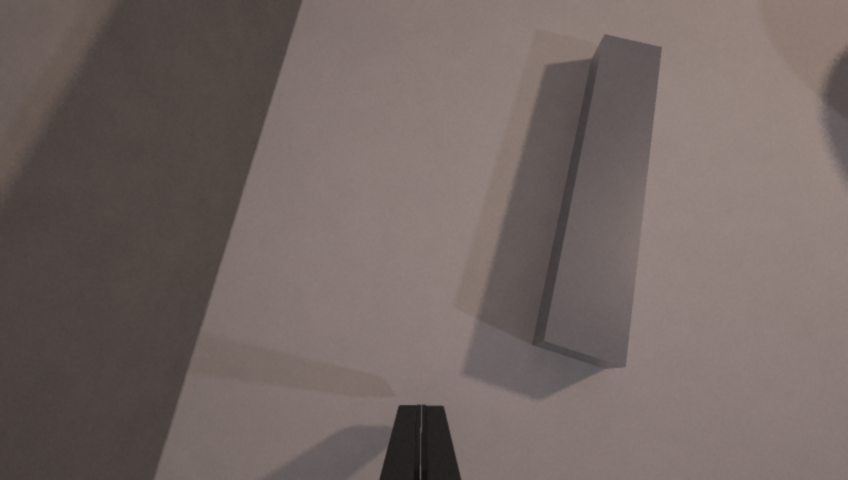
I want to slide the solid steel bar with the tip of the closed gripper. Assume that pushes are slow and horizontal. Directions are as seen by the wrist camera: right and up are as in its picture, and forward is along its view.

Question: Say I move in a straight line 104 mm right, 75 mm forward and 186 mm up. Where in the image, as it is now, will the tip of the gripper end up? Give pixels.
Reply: (600, 30)

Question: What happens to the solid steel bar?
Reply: It slides along with almost no turn.
